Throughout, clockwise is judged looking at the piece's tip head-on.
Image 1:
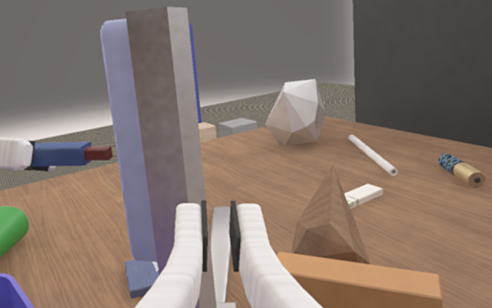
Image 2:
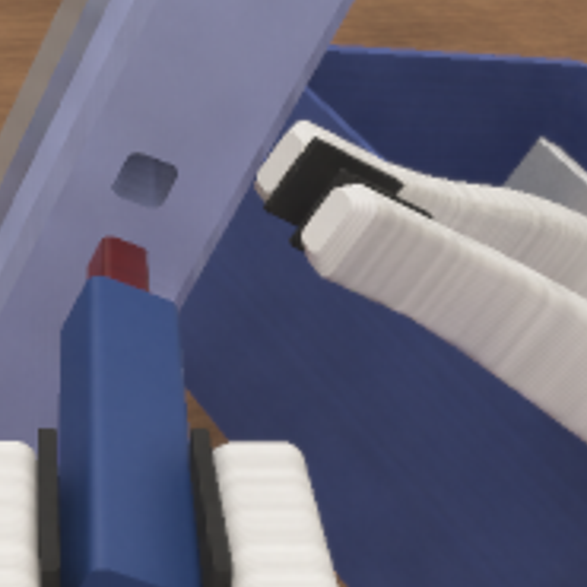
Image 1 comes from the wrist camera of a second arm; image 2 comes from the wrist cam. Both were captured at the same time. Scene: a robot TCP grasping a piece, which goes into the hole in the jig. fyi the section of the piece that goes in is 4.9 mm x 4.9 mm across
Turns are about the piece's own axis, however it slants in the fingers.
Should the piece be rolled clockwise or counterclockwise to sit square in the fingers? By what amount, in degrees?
clockwise, 22°
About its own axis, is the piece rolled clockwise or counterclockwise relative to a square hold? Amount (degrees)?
counterclockwise, 22°
